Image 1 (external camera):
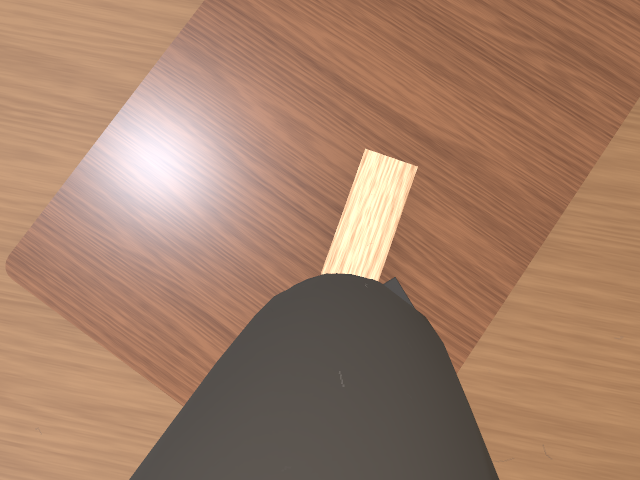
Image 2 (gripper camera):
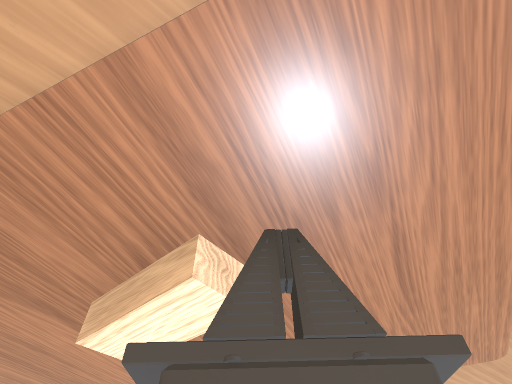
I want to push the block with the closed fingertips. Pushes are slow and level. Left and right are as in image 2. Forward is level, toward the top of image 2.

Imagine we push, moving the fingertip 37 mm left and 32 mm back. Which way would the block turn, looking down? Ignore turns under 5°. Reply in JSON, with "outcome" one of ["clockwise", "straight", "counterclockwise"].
{"outcome": "straight"}

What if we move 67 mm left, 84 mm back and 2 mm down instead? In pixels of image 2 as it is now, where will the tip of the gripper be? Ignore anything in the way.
[157, 332]

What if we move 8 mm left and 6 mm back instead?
[260, 246]

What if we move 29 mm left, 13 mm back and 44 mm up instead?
[199, 364]
